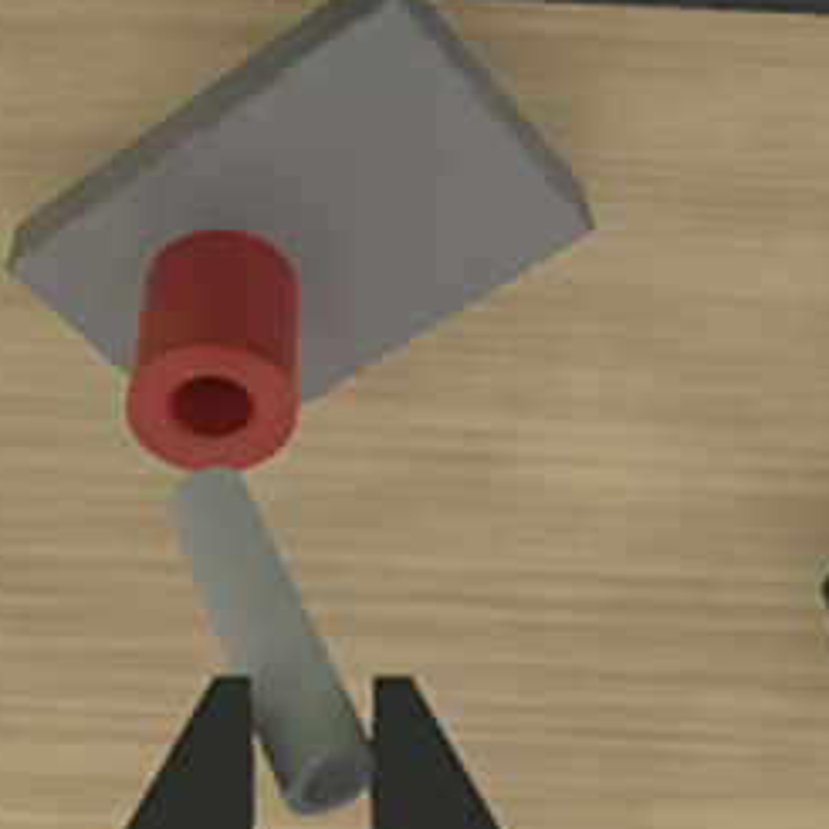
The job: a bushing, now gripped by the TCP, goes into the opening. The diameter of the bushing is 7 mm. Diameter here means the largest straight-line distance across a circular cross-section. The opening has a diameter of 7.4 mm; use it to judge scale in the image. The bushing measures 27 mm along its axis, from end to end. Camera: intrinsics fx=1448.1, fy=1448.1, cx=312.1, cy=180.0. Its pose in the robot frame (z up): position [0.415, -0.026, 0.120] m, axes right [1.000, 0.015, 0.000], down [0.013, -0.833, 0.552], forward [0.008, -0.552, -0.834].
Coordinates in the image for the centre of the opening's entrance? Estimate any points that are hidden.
[211, 411]
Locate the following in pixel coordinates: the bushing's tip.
[205, 499]
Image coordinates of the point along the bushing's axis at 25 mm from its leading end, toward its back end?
[320, 755]
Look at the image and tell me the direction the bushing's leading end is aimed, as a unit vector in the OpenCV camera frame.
[-0.37, -0.53, 0.76]
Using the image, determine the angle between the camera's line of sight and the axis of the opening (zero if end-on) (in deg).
42.8°
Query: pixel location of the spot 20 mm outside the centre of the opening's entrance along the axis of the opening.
[196, 592]
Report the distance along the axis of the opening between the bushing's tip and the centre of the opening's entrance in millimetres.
10.5 mm
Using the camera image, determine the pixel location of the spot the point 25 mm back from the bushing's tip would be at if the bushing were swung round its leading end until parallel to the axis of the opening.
[182, 773]
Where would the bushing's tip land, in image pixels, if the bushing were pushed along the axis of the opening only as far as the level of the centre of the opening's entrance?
[212, 411]
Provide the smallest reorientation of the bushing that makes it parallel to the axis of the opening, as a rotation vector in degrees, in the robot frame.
[-1, -22, 0]
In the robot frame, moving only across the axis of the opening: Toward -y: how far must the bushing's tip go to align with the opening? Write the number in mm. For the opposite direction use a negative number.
0.1
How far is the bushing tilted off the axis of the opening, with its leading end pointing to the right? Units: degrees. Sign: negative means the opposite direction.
-22.0
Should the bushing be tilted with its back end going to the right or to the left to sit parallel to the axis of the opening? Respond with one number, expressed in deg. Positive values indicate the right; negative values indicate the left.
-22.0
